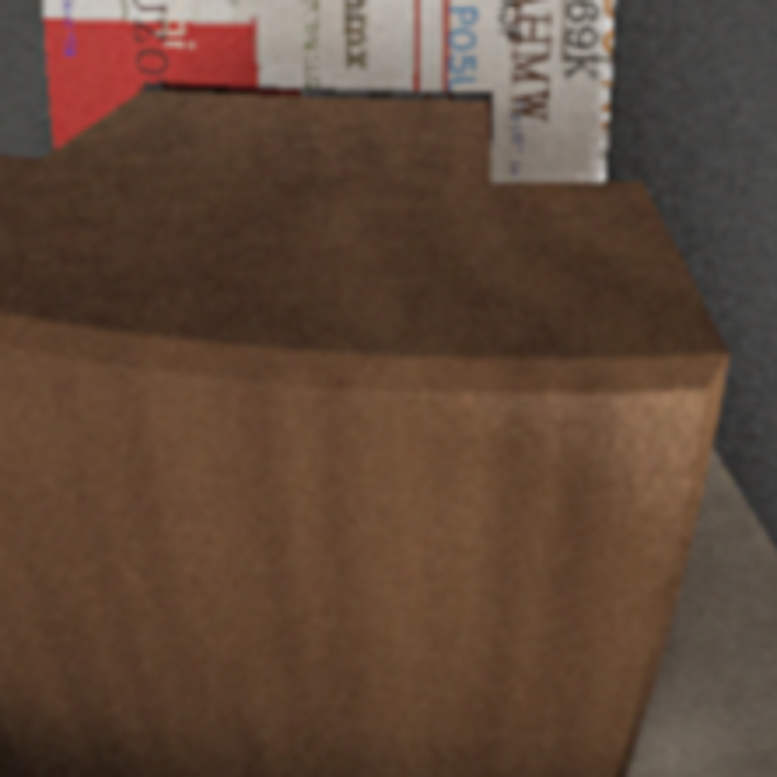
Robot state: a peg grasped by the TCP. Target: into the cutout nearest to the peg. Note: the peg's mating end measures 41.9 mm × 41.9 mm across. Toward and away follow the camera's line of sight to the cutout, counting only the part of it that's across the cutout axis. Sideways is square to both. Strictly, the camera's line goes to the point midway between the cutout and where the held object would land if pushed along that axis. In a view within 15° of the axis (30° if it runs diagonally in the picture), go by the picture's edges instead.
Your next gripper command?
It's lined up and straight, so push it straight in.

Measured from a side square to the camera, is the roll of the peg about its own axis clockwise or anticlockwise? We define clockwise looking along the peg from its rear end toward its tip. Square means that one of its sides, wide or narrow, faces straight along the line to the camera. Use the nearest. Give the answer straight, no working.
Anticlockwise

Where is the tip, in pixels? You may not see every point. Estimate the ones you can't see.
(313, 259)

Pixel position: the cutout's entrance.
(316, 252)

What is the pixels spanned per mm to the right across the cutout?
8.0

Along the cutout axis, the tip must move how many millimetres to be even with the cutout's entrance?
2 mm

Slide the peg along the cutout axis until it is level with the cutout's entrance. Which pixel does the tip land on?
(315, 253)

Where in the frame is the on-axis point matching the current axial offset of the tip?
(314, 257)
